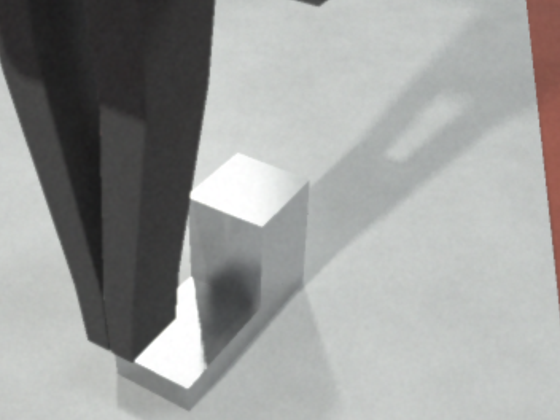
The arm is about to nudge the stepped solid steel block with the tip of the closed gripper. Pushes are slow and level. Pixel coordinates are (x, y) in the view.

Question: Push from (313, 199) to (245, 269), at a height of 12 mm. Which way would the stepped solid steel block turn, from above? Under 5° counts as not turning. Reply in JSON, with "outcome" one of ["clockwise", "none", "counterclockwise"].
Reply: {"outcome": "none"}
